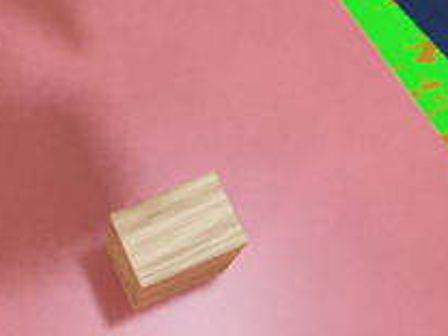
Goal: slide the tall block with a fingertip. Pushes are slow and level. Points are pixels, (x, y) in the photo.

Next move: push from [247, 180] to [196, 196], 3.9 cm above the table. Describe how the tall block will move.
It slides, and turns counterclockwise by about 15° (seen from above).
